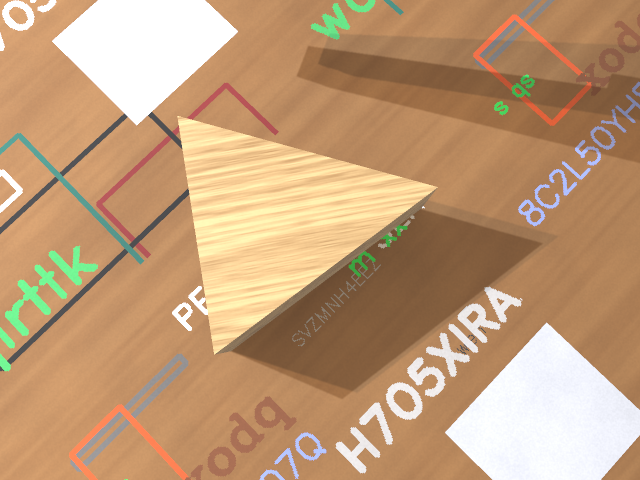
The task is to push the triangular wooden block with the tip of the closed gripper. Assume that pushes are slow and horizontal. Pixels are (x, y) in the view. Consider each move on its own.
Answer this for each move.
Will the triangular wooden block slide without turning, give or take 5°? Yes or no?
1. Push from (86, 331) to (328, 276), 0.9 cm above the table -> No
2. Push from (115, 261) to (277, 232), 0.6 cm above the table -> Yes
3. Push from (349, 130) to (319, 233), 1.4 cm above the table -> No
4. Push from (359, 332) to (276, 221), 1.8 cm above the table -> Yes
